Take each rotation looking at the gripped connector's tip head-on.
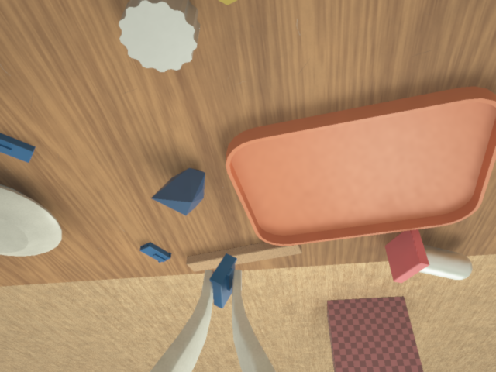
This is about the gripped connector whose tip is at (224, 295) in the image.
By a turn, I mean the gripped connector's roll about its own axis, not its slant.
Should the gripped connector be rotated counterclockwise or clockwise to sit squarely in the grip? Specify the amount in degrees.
Clockwise, 26.7 degrees

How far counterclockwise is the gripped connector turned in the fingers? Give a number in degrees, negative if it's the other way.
26.7
